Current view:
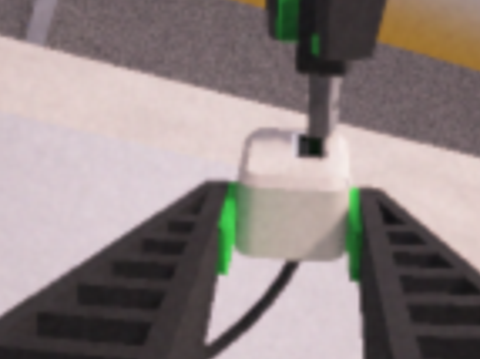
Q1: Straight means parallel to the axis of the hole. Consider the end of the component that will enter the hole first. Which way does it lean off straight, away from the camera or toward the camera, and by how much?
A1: Toward the camera, 11.1°

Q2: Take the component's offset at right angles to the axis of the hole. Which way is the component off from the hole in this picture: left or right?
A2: right

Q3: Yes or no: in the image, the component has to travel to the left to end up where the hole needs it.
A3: Yes

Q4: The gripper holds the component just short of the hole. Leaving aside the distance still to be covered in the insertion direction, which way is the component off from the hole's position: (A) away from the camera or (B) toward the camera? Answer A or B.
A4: A

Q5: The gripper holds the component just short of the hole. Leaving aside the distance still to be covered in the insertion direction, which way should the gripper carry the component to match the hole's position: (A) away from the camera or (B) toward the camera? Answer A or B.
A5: B

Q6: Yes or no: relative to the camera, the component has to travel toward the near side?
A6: Yes
